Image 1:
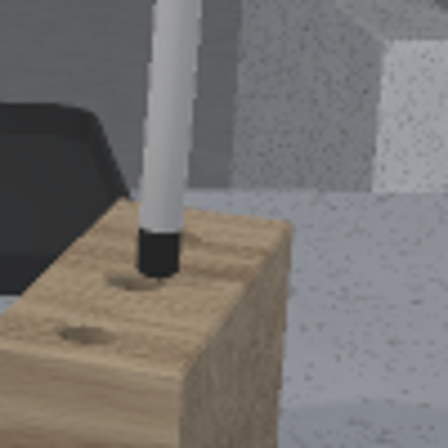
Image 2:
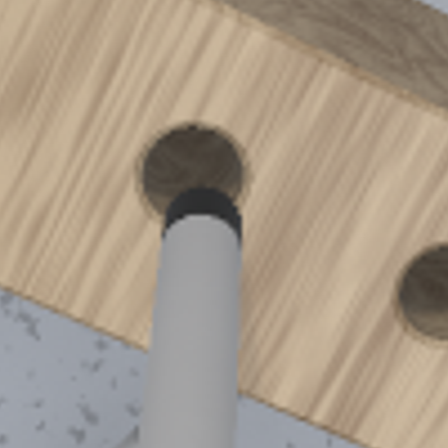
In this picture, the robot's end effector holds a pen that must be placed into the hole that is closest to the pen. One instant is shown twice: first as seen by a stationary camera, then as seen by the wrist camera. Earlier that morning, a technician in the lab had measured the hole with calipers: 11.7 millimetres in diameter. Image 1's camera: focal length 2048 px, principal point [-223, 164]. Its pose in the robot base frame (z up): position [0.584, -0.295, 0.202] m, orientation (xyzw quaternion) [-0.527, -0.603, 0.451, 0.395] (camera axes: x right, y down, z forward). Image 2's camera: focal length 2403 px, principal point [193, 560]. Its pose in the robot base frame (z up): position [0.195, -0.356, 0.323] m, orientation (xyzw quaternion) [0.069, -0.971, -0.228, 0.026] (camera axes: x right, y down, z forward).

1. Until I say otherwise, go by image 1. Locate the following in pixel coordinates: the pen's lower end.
[156, 272]
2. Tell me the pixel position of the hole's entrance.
[134, 280]
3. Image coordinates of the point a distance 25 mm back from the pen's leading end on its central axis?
[166, 158]
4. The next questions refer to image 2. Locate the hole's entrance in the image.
[193, 178]
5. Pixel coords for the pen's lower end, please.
[202, 221]
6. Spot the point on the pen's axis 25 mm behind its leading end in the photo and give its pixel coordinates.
[197, 301]
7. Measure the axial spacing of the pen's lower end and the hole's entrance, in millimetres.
1.2
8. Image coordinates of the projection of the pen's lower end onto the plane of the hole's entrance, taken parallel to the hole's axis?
[202, 218]
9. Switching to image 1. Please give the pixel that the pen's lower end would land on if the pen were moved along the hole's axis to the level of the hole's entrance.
[156, 278]
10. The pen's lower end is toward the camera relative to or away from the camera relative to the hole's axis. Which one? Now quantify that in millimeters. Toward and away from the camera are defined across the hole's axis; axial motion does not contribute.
2.0 mm away
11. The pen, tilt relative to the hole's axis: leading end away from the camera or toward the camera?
away
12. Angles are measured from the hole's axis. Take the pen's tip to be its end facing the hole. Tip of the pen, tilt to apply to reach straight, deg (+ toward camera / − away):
2°
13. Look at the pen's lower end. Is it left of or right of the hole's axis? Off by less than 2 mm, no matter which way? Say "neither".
right
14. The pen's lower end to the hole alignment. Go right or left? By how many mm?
4.4 mm left
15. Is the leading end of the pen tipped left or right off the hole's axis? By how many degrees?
1° left
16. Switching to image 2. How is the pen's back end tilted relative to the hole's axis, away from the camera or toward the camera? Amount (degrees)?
1° away
